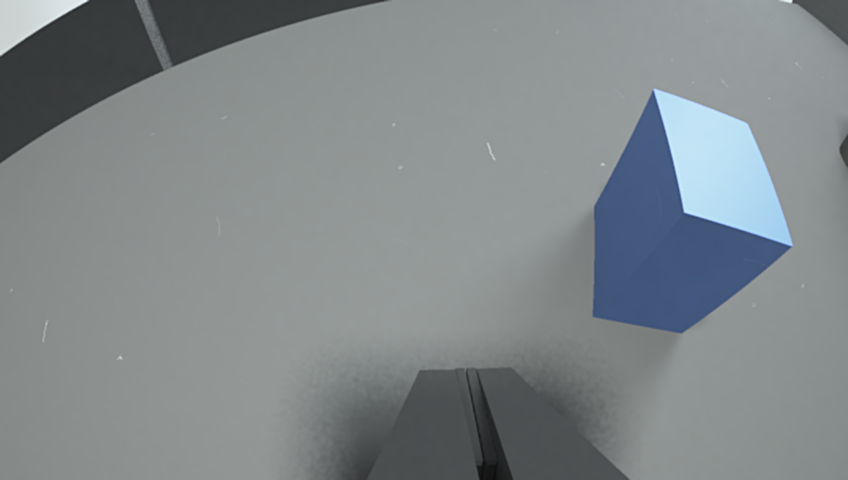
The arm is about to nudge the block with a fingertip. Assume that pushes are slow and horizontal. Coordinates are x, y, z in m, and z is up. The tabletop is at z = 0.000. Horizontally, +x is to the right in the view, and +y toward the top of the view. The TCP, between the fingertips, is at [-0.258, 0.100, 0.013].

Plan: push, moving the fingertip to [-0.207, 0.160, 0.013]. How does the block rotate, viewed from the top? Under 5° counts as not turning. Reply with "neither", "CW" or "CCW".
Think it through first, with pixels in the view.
The push goes from [463, 397] to [616, 188].
In the view, it goes mostly up.
The center of mass is at [676, 221]. Projected to the push's height, it's at [656, 244].
The push's line passes left of the center of mass.
Pushing up, left of the center of mass, turns it clockwise.
Answer: CW
